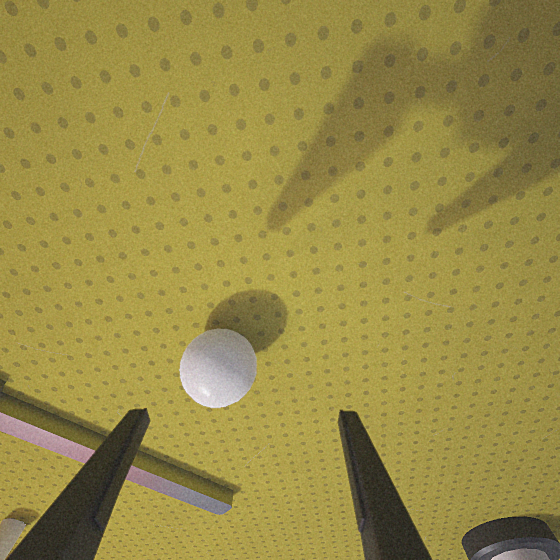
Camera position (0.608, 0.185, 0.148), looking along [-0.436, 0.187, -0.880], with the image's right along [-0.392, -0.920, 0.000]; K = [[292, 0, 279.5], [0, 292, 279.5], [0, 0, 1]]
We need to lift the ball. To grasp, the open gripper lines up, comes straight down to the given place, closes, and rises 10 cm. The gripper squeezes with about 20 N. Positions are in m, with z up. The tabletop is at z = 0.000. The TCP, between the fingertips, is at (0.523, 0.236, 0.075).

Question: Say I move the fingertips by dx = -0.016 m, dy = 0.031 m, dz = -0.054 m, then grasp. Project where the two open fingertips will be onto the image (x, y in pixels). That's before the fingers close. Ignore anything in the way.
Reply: (158, 363) and (281, 364)

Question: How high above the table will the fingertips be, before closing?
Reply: 0.021 m

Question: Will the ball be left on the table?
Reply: No.

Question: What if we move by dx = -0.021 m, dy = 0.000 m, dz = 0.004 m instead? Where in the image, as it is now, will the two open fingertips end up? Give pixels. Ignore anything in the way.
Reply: (176, 454) and (356, 455)
